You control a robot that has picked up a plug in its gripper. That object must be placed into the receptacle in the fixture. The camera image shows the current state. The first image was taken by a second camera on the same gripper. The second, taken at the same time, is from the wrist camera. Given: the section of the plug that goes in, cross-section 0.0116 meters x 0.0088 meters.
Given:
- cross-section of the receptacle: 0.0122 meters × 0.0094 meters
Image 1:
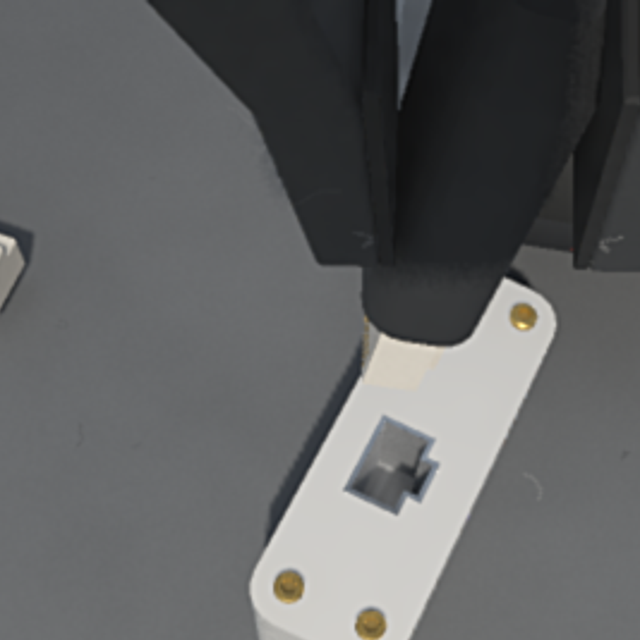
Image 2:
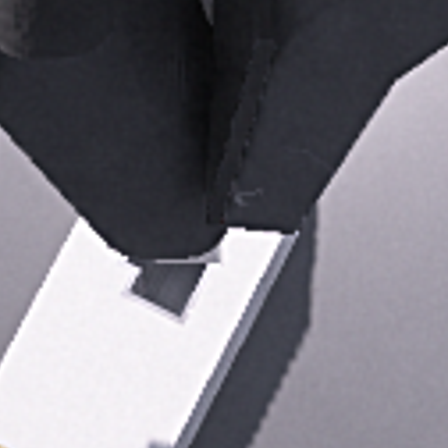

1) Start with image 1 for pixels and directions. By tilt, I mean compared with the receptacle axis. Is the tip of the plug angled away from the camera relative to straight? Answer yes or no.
no
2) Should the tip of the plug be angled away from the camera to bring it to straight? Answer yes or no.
yes
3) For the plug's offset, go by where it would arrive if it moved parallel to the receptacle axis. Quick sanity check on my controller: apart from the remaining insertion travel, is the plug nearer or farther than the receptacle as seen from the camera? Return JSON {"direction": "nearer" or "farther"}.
{"direction": "farther"}
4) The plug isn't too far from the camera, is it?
Yes, it is.
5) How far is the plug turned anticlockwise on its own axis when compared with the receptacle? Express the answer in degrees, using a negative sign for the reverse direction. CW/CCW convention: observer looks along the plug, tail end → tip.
23
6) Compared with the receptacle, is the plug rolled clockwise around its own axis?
No
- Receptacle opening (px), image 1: (390, 464)
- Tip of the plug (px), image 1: (389, 346)
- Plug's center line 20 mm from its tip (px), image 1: (431, 245)
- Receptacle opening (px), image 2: (176, 262)
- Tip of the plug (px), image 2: (192, 208)
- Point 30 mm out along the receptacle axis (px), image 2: (169, 185)
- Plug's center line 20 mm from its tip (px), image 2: (156, 145)
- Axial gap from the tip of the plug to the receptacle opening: 29.9 mm
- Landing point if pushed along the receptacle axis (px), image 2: (195, 281)
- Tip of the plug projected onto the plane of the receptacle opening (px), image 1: (374, 449)
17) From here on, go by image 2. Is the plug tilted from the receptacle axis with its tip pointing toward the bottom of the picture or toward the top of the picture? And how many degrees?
1° up
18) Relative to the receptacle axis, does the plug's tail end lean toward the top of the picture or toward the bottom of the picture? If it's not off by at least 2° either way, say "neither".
neither
